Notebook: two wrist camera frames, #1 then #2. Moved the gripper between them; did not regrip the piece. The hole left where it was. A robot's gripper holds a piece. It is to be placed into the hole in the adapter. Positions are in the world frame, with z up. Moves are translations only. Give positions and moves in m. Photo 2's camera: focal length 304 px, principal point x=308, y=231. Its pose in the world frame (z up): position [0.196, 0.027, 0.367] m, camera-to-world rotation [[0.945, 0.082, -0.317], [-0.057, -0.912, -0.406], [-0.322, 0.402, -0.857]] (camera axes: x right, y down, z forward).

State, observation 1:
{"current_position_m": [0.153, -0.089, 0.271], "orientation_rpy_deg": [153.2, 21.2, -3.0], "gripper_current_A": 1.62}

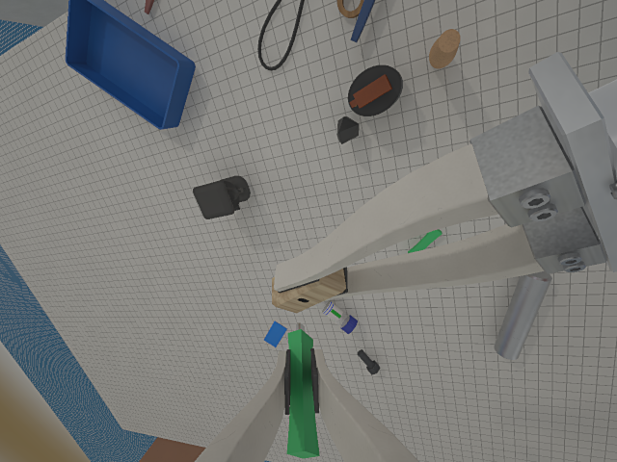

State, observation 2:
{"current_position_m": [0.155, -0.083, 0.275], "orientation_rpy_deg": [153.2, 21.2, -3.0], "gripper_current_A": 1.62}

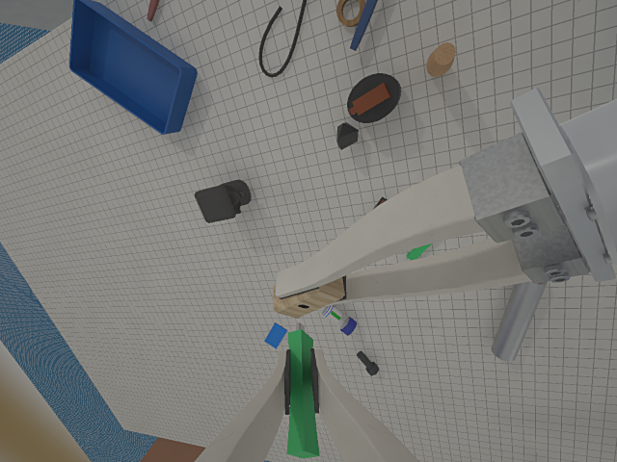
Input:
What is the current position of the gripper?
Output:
[0.155, -0.083, 0.275]
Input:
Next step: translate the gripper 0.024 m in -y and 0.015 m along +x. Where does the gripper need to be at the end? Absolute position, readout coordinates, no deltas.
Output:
[0.170, -0.107, 0.275]
